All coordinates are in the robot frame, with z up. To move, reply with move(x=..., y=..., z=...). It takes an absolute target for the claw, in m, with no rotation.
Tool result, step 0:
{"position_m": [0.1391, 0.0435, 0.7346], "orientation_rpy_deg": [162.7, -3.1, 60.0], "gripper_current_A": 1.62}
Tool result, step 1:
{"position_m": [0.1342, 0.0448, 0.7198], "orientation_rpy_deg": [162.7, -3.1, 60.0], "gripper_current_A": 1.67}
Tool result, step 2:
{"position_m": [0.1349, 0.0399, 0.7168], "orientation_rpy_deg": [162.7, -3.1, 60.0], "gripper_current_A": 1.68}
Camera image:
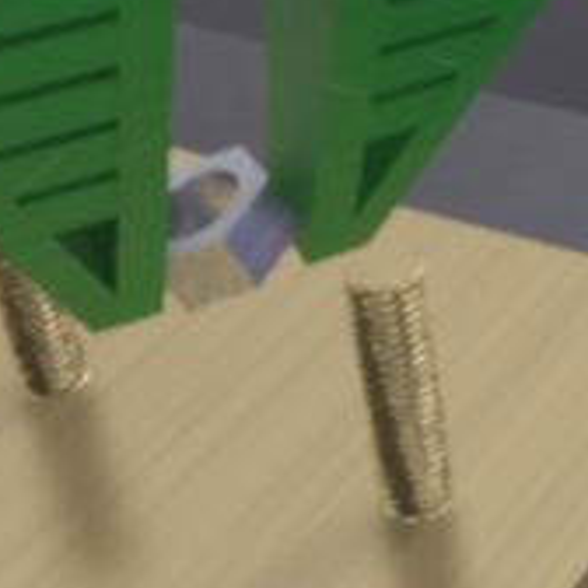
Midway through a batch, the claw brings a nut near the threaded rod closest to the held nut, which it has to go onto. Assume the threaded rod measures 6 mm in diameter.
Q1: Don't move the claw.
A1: move(x=0.1349, y=0.0399, z=0.7168)
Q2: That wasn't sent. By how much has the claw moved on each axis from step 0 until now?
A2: [-0.0042, -0.0036, -0.0178]
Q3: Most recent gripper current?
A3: 1.68 A
